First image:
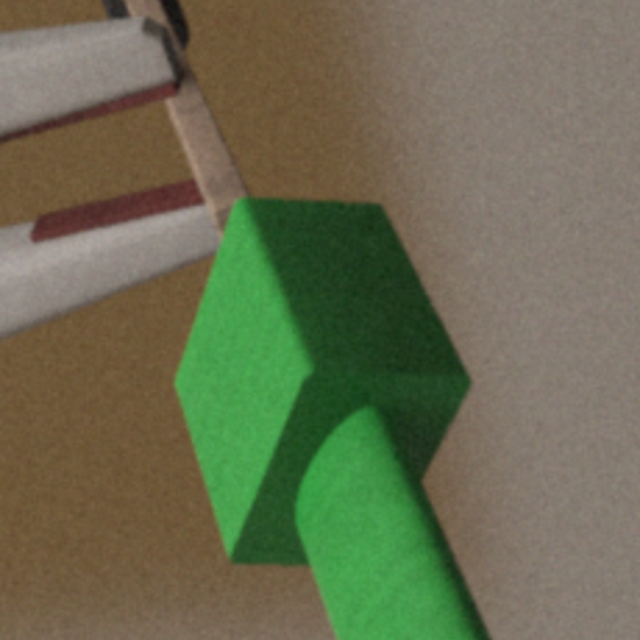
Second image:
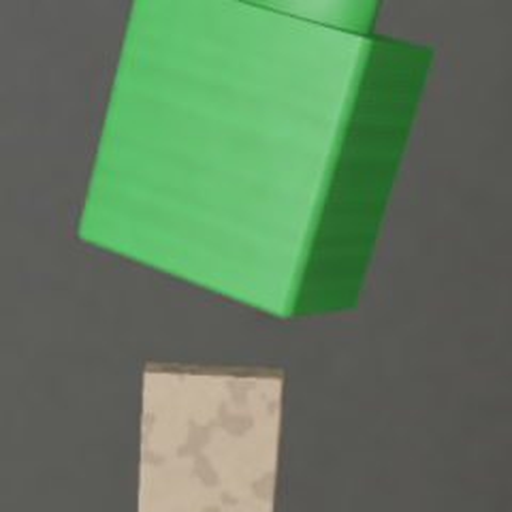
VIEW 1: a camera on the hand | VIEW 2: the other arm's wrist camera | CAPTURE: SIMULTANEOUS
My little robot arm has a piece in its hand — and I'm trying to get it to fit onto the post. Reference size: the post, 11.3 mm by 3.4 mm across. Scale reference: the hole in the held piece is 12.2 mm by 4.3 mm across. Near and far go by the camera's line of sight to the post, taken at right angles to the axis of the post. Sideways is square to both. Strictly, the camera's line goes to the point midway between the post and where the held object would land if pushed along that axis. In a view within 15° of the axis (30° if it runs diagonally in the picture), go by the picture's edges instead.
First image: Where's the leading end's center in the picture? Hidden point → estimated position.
[273, 298]
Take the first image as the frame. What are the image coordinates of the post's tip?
[252, 259]
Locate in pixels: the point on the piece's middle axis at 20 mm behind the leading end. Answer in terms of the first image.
[342, 470]
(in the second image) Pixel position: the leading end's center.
[216, 273]
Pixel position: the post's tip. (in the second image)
[214, 371]
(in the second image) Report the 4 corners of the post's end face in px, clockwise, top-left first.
[146, 362], [283, 369], [284, 379], [143, 372]
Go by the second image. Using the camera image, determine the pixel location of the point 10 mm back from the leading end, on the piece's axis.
[250, 149]
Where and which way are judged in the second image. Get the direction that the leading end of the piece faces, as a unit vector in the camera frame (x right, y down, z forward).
[-0.24, 0.89, 0.38]
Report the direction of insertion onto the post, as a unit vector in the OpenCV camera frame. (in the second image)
[-0.03, 0.93, 0.36]
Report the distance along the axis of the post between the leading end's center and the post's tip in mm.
7.9 mm
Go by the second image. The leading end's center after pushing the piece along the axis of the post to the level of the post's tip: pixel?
[210, 369]
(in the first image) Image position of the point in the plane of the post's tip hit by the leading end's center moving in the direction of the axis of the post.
[254, 254]
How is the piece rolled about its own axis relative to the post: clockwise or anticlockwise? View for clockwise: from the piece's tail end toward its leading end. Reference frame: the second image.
Clockwise
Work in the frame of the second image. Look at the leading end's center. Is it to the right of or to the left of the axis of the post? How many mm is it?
0.3 mm left
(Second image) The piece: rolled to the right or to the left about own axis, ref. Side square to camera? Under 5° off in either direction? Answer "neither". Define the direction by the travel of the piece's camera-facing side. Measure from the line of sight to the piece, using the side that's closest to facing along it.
Left
